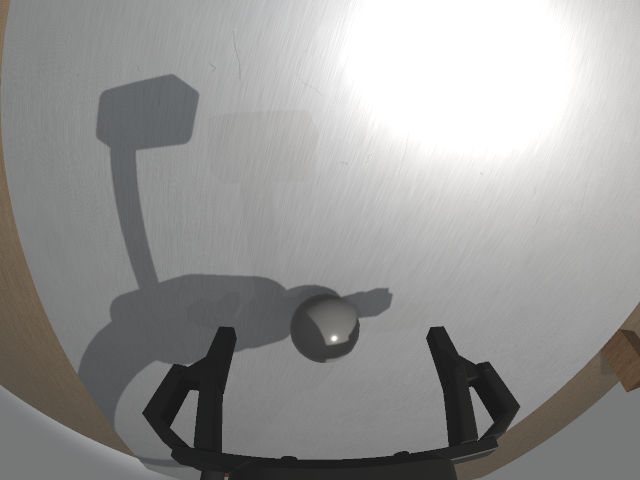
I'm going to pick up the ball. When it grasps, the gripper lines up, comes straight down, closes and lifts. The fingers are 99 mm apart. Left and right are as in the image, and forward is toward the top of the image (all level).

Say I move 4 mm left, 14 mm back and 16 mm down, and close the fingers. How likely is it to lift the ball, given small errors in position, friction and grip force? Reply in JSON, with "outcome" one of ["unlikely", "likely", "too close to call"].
{"outcome": "too close to call"}

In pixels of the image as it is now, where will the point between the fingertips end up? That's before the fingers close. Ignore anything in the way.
[325, 330]

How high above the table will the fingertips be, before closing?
28 mm
